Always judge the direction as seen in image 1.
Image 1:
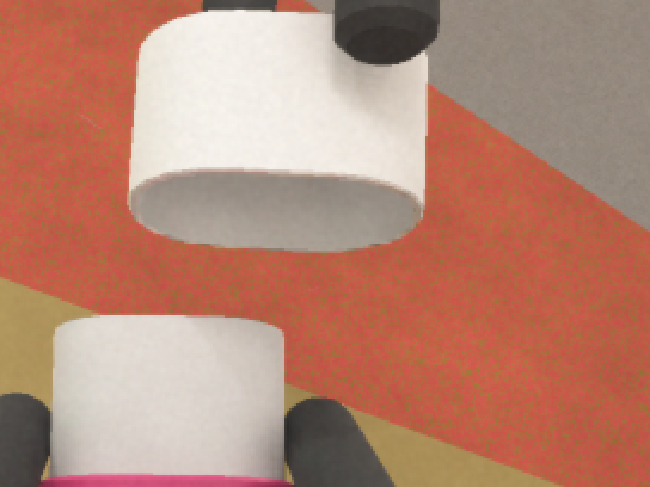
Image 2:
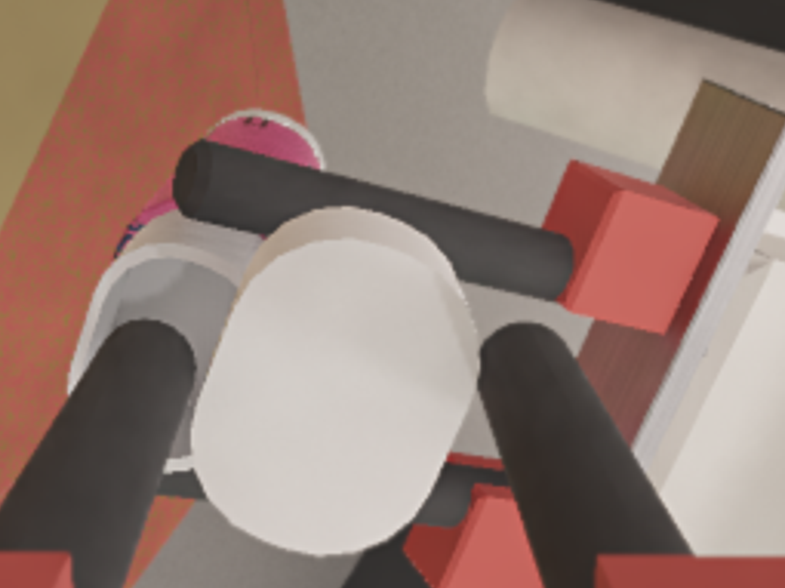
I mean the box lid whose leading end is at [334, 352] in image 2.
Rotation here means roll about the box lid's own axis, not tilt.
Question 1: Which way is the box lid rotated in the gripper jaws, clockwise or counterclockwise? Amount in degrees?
21.5° counterclockwise
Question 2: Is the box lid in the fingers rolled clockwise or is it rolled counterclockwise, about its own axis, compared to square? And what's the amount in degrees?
21.5° counterclockwise
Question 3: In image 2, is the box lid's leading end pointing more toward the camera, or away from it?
Away
